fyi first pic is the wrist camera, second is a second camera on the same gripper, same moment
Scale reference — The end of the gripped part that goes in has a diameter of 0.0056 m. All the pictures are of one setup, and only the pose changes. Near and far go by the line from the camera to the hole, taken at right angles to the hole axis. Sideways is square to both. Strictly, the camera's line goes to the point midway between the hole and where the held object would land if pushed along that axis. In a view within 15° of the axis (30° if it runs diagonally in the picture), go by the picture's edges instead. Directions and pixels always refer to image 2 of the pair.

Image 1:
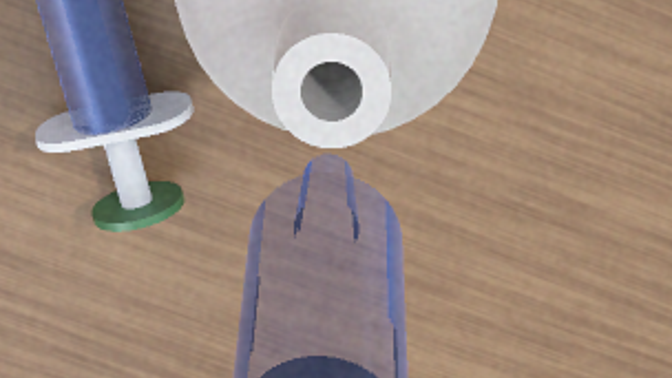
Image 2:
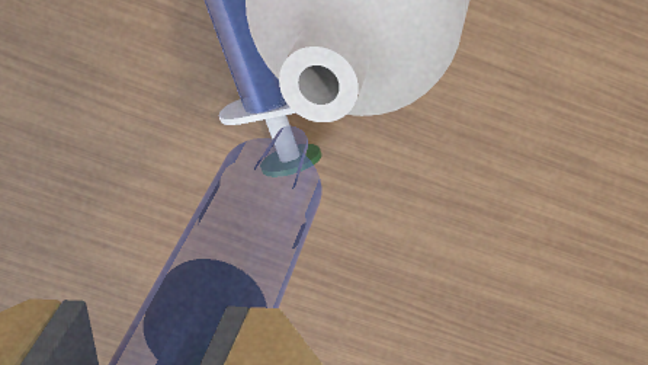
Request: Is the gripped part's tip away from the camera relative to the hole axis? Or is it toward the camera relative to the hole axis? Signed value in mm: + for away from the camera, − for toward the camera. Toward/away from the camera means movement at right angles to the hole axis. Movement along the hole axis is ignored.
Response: 0.0
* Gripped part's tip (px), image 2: (291, 141)
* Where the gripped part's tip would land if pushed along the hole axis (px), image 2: (318, 85)

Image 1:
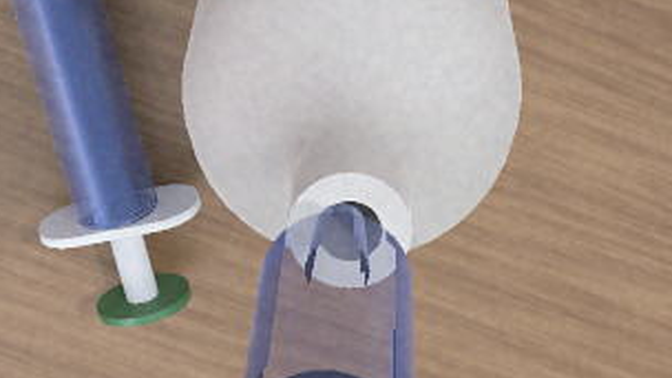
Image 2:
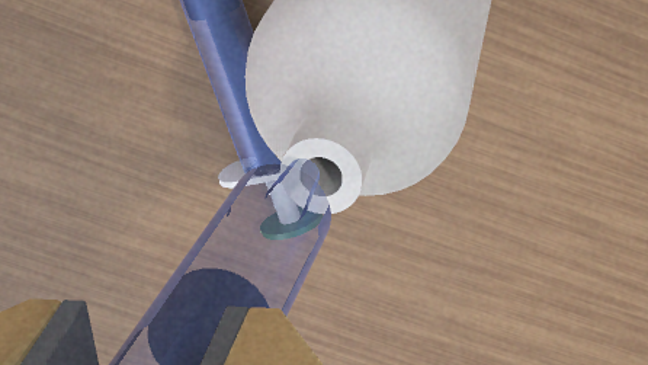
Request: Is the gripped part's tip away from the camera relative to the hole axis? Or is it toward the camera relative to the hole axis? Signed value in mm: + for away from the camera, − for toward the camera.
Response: -2.9
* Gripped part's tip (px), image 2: (303, 173)
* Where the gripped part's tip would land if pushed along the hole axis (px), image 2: (312, 153)

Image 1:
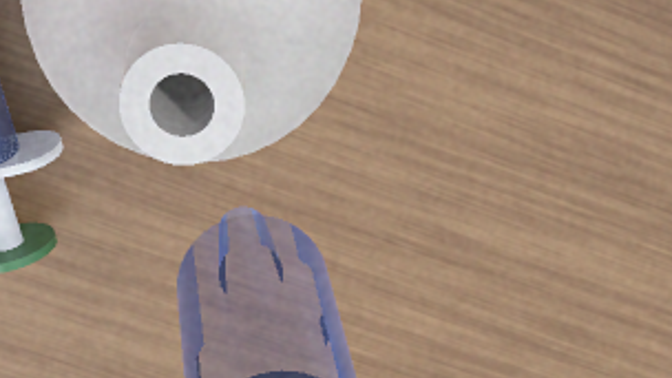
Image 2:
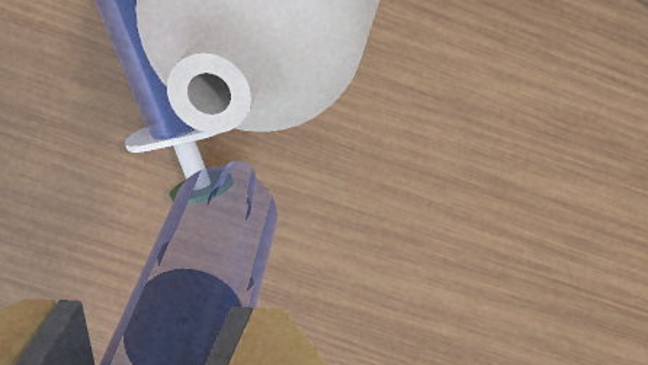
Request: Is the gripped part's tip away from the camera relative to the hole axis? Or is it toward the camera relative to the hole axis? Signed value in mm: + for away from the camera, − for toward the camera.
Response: +3.1
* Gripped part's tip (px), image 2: (239, 176)
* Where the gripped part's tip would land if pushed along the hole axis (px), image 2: (255, 141)
